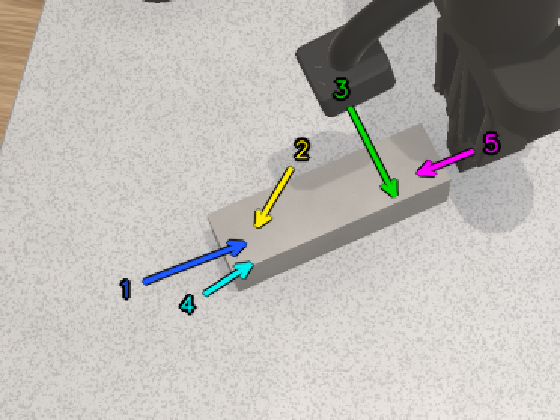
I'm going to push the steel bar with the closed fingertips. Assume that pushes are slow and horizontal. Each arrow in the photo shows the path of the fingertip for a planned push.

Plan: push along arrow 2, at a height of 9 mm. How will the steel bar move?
It slides, and turns counterclockwise by about 15° (seen from above).
